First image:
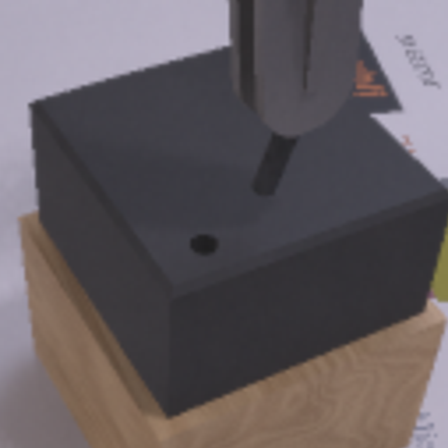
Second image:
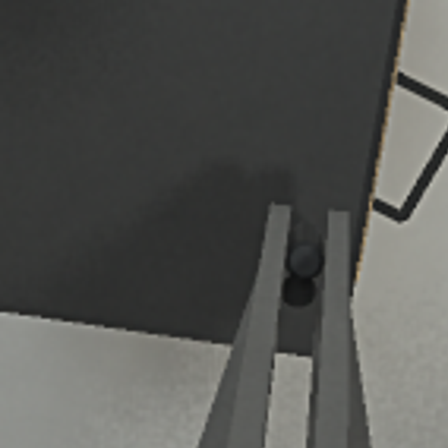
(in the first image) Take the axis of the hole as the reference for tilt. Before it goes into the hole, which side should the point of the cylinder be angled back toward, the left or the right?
It should be angled back toward the right.

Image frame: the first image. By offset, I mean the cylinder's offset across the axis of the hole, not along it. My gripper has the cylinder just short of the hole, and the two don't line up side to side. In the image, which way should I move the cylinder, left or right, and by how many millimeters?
Left, 8.9 mm

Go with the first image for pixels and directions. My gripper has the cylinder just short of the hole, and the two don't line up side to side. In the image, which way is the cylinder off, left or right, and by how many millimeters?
Right, 8.9 mm

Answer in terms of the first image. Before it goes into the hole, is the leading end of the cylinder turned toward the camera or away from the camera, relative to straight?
toward

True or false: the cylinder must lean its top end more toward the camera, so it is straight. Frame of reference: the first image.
True

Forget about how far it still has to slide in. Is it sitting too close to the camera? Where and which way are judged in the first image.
No

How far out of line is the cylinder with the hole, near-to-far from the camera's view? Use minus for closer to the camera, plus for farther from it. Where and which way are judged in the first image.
+6.4 mm
